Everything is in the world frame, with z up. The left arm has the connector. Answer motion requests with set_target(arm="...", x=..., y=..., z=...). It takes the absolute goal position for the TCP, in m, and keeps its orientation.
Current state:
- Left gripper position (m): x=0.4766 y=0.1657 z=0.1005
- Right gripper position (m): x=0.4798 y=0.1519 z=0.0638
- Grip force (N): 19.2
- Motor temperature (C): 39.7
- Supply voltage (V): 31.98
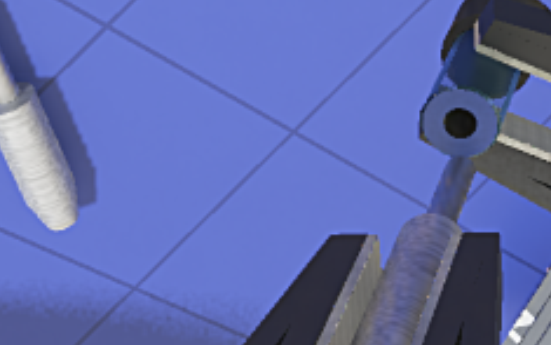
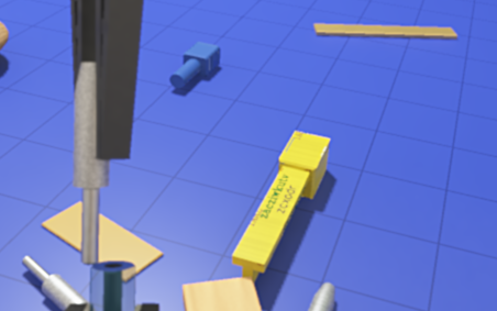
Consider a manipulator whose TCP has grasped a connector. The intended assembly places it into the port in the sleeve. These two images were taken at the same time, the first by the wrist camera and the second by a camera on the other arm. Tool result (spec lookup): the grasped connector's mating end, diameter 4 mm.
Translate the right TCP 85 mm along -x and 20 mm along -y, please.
set_target(arm="right", x=0.3948, y=0.1319, z=0.0638)
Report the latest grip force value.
19.2 N
